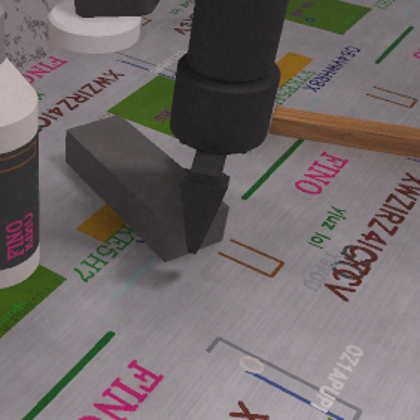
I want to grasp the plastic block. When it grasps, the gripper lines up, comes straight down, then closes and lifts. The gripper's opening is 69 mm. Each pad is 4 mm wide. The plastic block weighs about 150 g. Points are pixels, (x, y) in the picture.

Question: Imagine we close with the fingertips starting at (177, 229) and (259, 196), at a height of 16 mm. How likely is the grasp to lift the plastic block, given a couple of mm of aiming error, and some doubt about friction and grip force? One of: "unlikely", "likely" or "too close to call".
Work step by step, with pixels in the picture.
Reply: Way in: a finger hits the plastic block at (177, 212).
Answer: unlikely
